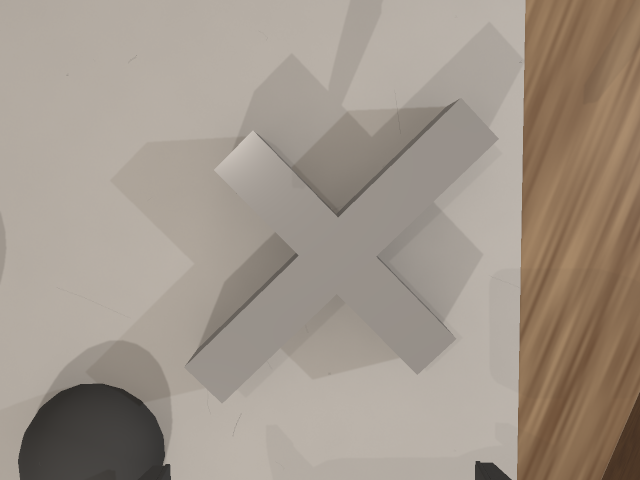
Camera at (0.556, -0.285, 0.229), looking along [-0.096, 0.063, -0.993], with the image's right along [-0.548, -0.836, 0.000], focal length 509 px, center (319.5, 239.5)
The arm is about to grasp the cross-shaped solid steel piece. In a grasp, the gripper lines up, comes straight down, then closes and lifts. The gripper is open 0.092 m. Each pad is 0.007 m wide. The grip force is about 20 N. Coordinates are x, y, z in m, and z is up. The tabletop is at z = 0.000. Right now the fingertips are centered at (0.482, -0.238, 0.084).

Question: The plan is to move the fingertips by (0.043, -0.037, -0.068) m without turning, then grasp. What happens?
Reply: It's held firmly, and lifts cleanly.
